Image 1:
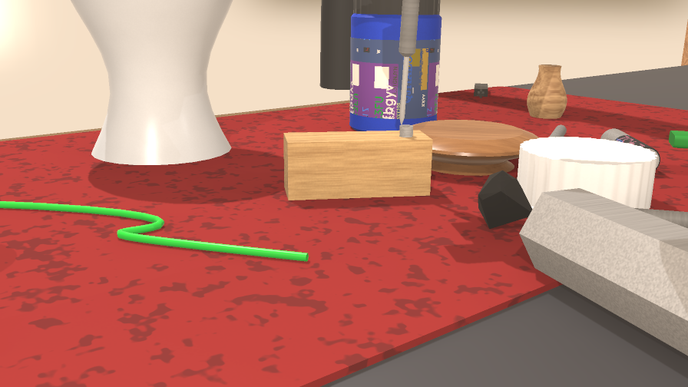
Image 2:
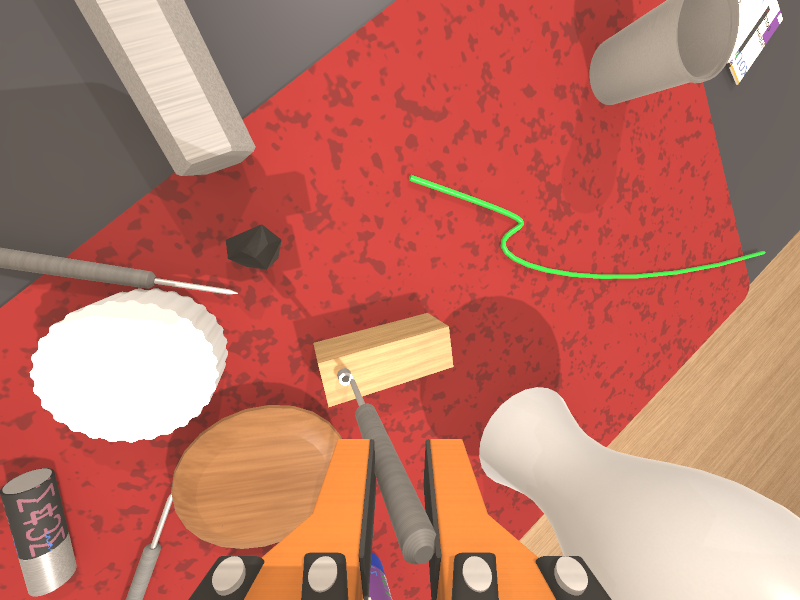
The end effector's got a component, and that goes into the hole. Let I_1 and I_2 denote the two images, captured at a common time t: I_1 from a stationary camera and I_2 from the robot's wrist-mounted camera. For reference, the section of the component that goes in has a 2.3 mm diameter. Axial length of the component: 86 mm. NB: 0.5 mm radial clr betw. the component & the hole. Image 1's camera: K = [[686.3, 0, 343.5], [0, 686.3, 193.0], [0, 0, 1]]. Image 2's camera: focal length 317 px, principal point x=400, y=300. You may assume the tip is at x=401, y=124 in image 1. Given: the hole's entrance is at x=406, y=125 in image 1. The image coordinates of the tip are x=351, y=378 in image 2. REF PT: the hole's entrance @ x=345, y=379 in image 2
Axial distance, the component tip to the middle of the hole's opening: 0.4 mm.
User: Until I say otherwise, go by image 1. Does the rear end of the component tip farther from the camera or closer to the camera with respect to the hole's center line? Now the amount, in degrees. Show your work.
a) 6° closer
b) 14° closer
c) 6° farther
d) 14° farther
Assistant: If it were straight, the component would be seen about 80° from end-on
It's seen about 74° from end-on
Its rear end leans 80 - 74 = 6° closer to the camera, so its tip points farther from the camera
=> a
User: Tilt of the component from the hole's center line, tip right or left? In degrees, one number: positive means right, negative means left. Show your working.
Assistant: Tip at x=401, y=124
50 mm back along its center line: x=410, y=8
If it were straight, that would be at x=405, y=7
The difference has a component of 5.0 px right
At about 2.4 px/mm, that's 5.0 / 2.4 = 2.1 mm
Its rear end leans asin(2.1 / 50) = 2° that way, so its tip points left
=> -2
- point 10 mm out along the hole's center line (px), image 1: x=407, y=103
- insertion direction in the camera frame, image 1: [-0.01, 0.96, 0.28]
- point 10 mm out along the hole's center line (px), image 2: x=350, y=390
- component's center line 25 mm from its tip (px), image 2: x=361, y=404
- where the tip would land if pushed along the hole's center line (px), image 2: x=351, y=378
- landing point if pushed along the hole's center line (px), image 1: x=401, y=125
